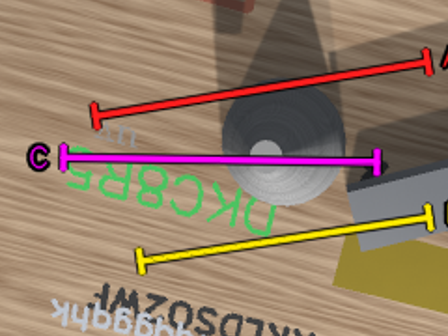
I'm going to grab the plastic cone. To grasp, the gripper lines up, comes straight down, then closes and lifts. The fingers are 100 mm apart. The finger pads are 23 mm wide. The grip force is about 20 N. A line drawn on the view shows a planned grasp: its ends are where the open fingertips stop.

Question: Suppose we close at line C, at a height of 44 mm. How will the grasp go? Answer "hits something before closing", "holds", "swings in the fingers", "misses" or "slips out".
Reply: holds
